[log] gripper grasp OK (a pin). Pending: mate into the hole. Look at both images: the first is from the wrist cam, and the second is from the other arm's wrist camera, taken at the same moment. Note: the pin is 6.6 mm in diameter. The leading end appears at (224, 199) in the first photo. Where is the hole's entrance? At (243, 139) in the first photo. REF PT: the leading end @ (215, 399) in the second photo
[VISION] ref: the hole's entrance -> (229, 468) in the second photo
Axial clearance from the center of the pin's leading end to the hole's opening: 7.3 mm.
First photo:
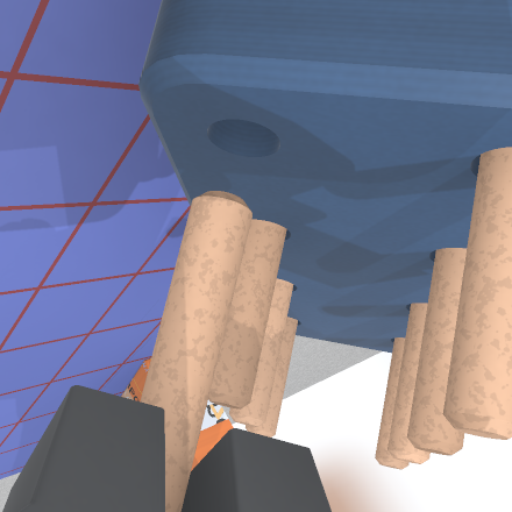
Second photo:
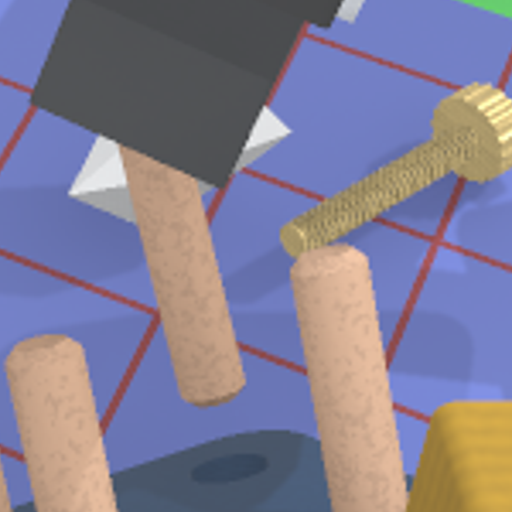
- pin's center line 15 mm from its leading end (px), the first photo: (190, 335)
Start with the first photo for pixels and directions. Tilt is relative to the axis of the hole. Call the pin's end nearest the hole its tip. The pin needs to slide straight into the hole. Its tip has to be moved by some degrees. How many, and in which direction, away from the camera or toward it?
3 degrees, away from the camera.
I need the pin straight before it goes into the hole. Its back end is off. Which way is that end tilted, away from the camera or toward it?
Away from the camera.
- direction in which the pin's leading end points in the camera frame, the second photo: [0.28, 0.93, 0.25]
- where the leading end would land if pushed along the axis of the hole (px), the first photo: (239, 137)
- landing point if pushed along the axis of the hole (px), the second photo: (228, 467)
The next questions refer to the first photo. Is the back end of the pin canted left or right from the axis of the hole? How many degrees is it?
1° left
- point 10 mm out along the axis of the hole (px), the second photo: (211, 375)
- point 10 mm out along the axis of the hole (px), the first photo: (223, 224)
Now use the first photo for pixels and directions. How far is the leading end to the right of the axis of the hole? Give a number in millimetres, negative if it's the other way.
-0.5
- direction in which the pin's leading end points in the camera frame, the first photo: [0.25, -0.95, 0.17]
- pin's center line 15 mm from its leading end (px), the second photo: (180, 257)
